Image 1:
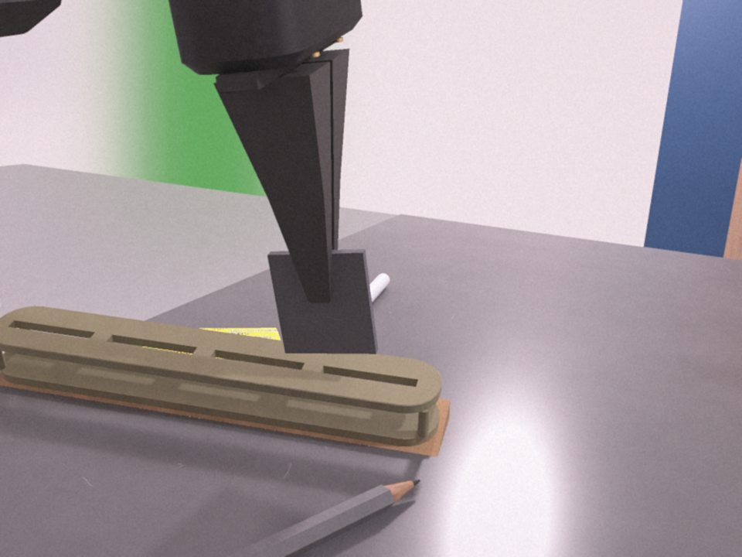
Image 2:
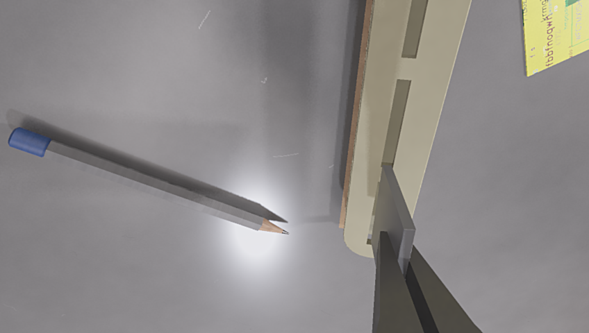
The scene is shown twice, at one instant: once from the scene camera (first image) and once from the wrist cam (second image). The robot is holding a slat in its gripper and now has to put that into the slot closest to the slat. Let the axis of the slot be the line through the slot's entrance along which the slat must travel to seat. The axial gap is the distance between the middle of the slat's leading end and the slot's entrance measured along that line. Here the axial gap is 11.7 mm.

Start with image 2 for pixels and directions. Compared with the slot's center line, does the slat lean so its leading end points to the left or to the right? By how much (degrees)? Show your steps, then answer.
Leading end at (380, 205)
20 mm back along its center line: (387, 230)
If it were straight, that would be at (381, 235)
The difference has a component of 6.2 px to the right
At about 2.38 px/mm, that's 6.2 / 2.38 = 2.6 mm
Its rear end leans asin(2.6 / 20) = 7° that way, so its leading end points to the left
So: left, 7°
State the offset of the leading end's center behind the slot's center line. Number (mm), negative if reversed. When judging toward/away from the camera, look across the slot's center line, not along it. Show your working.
Image 2: leading end at (380, 205), slot at (377, 215)
Image 1: leading end at (331, 351), slot at (368, 376)
Let g be the gap along the axis, d the offset away from image 2's camera, and s the offset to the right in image 2
s ≈ 1.7 mm
In image 2 it looks -5.0 mm out along the axis: 0.67 g + 0.74 d = -5.0
In image 1 it looks -17.0 mm across the axis (right is positive): 1.0 d + 0.07 s = -17.0
Solving: g = 11.4 mm, d = -17.1 mm
So: -17.1
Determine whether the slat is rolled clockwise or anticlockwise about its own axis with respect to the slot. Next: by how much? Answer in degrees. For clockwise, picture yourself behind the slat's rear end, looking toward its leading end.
0°
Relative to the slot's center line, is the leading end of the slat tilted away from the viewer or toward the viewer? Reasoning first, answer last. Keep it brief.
If it were straight, the slat would be seen about 40° from end-on
It's seen about 33° from end-on
Its rear end leans 40 - 33 = 7° toward the viewer, so its leading end points away from the viewer
So: away
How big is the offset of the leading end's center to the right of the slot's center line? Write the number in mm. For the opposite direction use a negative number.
+1.7
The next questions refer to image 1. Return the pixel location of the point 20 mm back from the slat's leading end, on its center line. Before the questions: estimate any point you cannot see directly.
(325, 312)
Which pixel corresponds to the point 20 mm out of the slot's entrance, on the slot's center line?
(369, 340)
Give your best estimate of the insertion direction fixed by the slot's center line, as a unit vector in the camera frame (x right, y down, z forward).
[0.00, 0.85, 0.53]
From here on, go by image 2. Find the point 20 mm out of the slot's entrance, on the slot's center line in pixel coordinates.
(377, 243)
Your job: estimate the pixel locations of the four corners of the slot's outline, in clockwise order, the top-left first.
(377, 181), (389, 183), (376, 245), (366, 244)
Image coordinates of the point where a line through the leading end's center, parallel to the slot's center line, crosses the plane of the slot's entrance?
(380, 190)
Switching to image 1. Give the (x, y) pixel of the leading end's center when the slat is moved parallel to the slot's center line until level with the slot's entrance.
(331, 372)
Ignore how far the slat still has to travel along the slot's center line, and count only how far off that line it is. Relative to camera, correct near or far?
Near
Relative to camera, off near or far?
Far
